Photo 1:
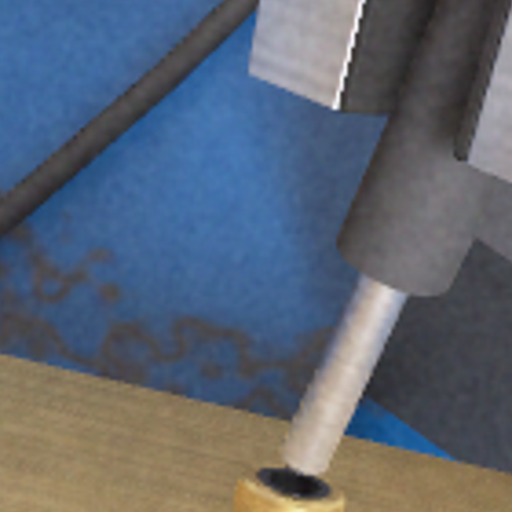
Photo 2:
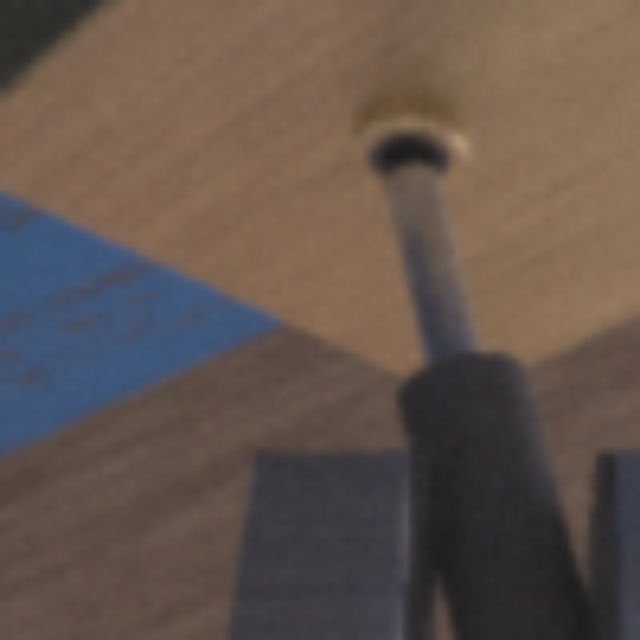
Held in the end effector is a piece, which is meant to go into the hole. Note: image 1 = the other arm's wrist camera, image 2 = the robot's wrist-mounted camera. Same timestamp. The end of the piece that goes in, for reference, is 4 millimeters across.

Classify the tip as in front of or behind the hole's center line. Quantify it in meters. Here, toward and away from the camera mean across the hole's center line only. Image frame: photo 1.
Behind, 0.0001 m
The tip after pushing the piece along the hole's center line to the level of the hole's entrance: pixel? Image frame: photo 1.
(295, 483)
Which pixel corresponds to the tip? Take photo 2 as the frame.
(408, 174)
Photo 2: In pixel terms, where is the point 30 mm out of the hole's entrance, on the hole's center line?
(396, 530)
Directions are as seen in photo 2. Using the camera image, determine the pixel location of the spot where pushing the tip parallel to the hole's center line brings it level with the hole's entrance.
(409, 158)
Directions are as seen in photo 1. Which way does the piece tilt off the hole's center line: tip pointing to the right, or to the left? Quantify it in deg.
Left, 9 degrees
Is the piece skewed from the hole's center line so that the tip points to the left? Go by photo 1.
Yes
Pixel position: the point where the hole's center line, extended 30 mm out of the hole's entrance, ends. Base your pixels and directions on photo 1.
(397, 90)
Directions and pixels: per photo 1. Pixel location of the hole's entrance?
(294, 483)
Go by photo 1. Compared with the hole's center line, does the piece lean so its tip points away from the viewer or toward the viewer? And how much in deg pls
Away, 10 degrees
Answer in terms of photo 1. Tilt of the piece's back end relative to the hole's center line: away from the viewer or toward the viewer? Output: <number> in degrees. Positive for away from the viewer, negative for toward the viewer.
-10
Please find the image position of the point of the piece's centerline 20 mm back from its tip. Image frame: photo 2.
(467, 410)
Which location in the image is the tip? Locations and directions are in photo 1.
(300, 465)
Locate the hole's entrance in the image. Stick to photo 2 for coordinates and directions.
(409, 159)
